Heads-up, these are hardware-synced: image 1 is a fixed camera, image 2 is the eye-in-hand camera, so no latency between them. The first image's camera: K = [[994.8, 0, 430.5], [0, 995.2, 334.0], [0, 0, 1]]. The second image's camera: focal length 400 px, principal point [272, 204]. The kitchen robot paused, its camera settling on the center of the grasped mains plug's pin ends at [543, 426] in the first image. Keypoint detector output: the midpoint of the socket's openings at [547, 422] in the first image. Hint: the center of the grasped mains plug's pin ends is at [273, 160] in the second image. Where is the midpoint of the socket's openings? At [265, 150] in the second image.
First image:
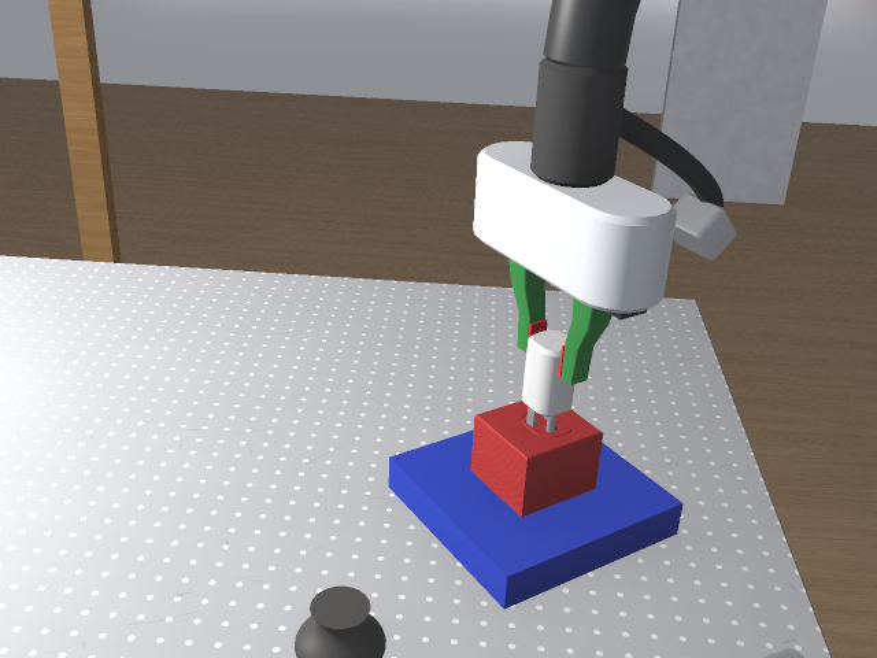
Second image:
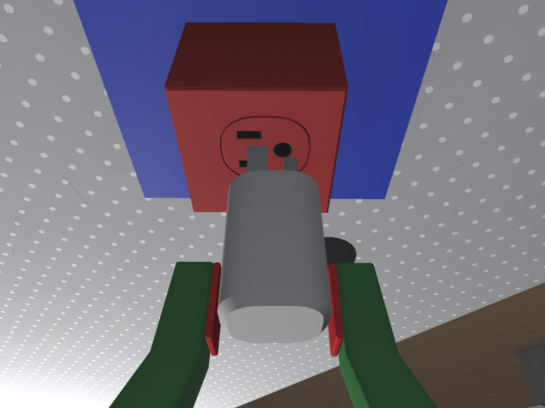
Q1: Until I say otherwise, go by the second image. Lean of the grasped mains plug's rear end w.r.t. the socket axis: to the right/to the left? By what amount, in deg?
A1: Right, 1°

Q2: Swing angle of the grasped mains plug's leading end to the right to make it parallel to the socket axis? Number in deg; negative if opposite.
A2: 1

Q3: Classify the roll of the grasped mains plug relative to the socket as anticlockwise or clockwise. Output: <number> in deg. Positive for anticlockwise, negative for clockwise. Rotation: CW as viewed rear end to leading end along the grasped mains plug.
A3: 0

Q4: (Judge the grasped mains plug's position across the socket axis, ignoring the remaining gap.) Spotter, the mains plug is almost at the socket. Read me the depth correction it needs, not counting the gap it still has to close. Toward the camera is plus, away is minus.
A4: +5 mm

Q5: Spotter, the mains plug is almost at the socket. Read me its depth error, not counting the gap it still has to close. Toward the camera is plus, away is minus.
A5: -5 mm
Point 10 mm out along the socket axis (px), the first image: [548, 408]
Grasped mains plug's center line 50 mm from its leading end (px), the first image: [552, 354]
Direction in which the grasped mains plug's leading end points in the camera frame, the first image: [-0.04, 0.88, 0.48]
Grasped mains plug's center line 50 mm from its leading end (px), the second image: [274, 291]
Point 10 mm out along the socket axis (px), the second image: [264, 170]
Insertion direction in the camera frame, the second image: [0.01, -0.75, 0.66]
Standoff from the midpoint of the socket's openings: 0 mm
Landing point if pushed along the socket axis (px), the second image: [273, 160]
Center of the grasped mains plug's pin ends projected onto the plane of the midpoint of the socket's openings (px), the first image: [543, 427]
